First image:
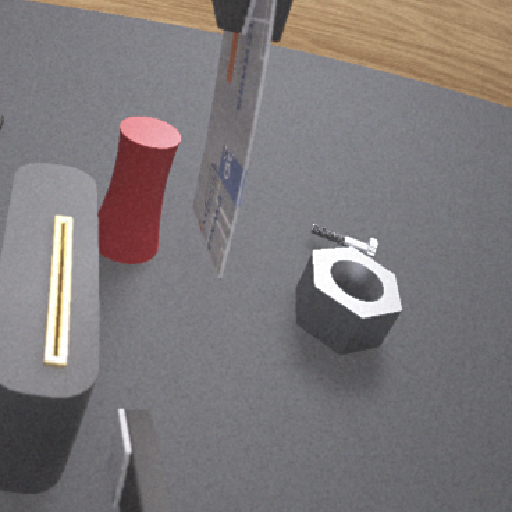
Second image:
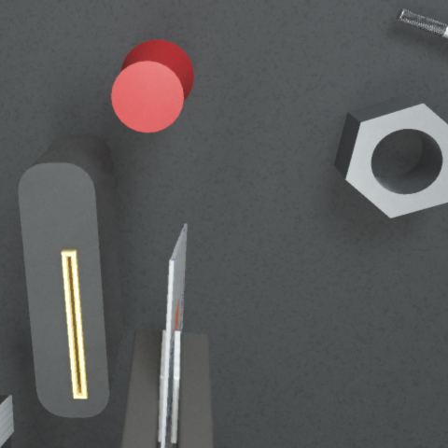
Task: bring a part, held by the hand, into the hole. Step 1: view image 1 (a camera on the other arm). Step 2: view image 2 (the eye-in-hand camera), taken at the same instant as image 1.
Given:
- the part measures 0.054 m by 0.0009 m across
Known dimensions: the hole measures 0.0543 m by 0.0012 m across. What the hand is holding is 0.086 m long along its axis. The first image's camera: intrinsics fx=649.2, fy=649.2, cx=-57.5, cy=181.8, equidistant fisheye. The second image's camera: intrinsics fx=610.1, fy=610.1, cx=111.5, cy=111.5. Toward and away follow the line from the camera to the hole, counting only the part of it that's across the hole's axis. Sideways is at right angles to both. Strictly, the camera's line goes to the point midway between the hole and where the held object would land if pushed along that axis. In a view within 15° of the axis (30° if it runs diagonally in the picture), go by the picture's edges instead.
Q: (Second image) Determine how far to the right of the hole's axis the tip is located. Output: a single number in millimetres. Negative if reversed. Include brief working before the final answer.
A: Tip at (182, 304), hole at (74, 327)
Gap along the axis ≈ 9.6 mm
Pushed straight in, it lands at (182, 291)
Its miss has a component of 98.3 px to the right
Scale that way ≈ 2.8 px/mm
Offset = 98.3 / 2.8 = 35.1 mm
Answer: 35.1
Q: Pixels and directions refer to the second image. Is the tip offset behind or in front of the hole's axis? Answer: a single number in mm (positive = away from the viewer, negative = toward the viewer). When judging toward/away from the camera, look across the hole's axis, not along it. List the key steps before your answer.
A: The second image: tip at (182, 304), hole at (74, 327)
The first image: tip at (205, 238), hole at (60, 280)
Let g be the gap along the axis, d the offset away from the second image's camera, and s the offset to the right in the second image
s ≈ 35.1 mm
In the second image it looks -19.1 mm out along the axis: 0.53 g + 0.84 d - 0.12 s = -19.1
In the first image it looks 19.3 mm out along the axis: 0.75 g - 0.65 d - 0.1 s = 19.3
Solving: g = 9.7 mm, d = -23.9 mm
Answer: -23.9
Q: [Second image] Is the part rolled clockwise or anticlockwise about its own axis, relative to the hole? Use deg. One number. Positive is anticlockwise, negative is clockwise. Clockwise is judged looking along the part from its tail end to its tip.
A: -5
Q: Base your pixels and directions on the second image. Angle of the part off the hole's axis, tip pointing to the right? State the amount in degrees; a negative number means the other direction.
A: 4
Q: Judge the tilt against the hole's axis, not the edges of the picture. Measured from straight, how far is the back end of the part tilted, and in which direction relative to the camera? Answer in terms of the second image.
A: 15°, toward the camera
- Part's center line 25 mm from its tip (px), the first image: (223, 153)
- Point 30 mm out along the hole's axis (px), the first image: (79, 187)
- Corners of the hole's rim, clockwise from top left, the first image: (61, 222), (65, 222), (58, 352), (53, 351)
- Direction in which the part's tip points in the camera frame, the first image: [-0.08, 0.95, 0.31]
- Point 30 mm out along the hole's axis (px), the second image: (56, 377)
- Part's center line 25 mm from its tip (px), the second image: (178, 322)
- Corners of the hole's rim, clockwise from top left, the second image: (67, 260), (70, 260), (81, 391), (77, 391)
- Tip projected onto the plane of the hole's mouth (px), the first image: (196, 264)
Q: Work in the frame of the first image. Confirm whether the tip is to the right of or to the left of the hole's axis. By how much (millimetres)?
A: Right, 35.4 mm
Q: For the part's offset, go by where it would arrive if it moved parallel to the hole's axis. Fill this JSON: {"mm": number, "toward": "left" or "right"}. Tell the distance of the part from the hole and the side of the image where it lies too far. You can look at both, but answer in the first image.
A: {"mm": 35.4, "toward": "right"}
